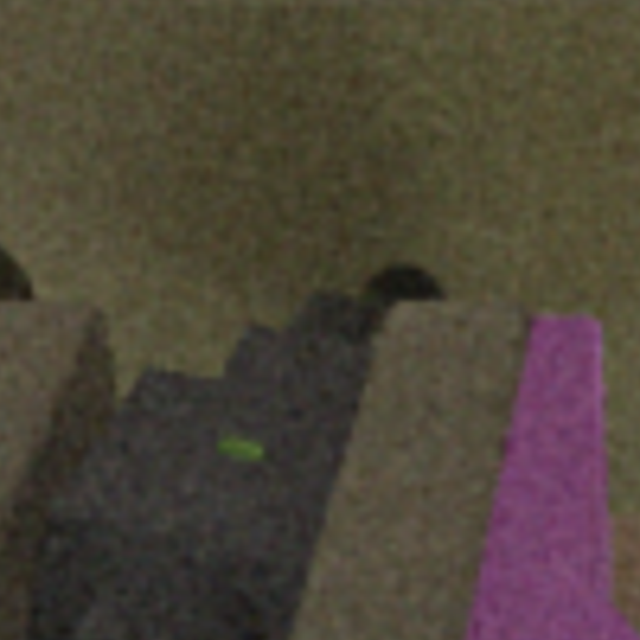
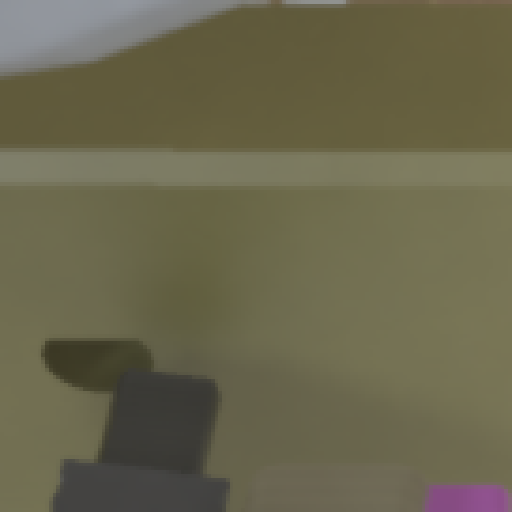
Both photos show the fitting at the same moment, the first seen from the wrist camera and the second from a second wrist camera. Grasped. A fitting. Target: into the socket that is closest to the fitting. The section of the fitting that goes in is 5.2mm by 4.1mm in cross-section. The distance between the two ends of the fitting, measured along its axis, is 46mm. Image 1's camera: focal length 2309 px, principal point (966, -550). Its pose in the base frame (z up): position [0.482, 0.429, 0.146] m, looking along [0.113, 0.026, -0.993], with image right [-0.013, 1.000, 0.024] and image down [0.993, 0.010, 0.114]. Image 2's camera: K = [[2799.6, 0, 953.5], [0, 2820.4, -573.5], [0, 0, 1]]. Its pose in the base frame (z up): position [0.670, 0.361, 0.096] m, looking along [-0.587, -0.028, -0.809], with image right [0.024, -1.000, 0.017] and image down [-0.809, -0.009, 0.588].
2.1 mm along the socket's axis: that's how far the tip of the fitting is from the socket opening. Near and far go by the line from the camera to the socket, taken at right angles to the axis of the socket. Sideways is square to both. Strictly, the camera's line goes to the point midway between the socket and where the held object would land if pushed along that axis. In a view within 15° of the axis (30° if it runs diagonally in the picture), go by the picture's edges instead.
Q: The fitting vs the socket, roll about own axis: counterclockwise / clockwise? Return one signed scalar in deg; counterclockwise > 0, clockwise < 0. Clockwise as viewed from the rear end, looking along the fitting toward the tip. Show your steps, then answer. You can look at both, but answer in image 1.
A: Across its tip, its midline runs from (287, 319) to (371, 337)
Matched to the socket, that would run from (287, 328) to (372, 328)
So it's rolled about 13° clockwise
=> -13
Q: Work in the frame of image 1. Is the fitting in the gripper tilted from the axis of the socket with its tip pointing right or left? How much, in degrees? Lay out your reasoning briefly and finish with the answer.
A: Tip at (329, 328)
20 mm back along its center line: (232, 518)
If it were straight, that would be at (233, 518)
The difference has a component of 0.7 px left
At about 19.37 px/mm, that's 0.7 / 19.37 = 0.0 mm
Its rear end leans asin(0.0 / 20) = 0° that way
=> 0 degrees
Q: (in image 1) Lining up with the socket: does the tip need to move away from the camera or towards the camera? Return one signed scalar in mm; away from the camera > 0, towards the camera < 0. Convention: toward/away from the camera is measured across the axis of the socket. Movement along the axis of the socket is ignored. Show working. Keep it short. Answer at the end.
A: Image 1: tip at (329, 328), socket at (403, 306)
Image 2: tip at (168, 390), socket at (98, 359)
Let g be the gap along the axis, d the offset away from image 1's camera, and s the offset to the right in image 1
s ≈ -3.4 mm
In image 1 it looks 2.7 mm out along the axis: 0.48 g + 0.87 d + 0.02 s = 2.7
In image 2 it looks 0.8 mm out along the axis: 0.82 g - 0.56 d - 0.07 s = 0.8
Solving: g = 2.1 mm, d = 2.0 mm
=> -2.0
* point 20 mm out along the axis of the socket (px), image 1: (320, 489)
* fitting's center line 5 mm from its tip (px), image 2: (146, 482)
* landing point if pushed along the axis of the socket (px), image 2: (177, 354)
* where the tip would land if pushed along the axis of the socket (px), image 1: (338, 312)
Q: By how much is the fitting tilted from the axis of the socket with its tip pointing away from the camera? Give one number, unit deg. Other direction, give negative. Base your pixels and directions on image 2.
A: 0
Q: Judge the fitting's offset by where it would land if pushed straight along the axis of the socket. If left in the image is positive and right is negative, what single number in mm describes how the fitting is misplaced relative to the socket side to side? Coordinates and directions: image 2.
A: -3.7 mm
